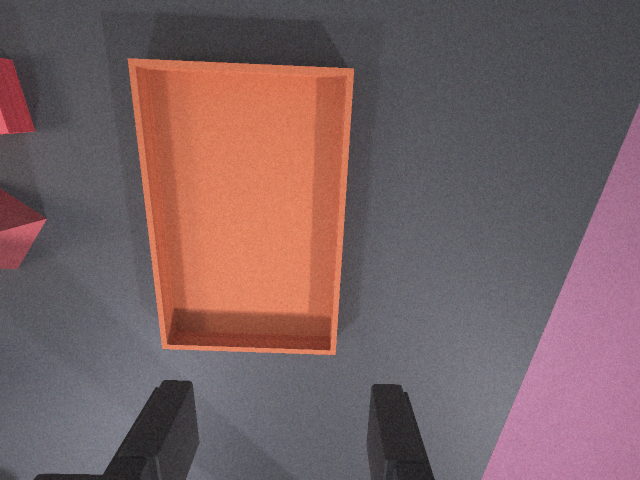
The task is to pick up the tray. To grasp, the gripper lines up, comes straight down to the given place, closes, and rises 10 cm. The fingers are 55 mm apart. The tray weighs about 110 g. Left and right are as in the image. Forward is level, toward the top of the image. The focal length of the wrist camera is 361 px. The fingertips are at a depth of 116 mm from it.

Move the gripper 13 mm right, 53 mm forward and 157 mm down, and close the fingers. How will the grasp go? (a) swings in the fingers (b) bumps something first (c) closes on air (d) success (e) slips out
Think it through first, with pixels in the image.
Open fingertips: [281, 173] and [362, 175]
Their height above the table: 5 mm
Way in: clear.
The fingers overlap it by 16 mm from their tips.
Width at the pads: 4 mm
Once gripped, the pads press on it head-on.
Weight: about 110 g
Center of mass: [250, 220], 73 mm horizontally from the middle of where it's gripped
The pads can hold that.
Answer: d
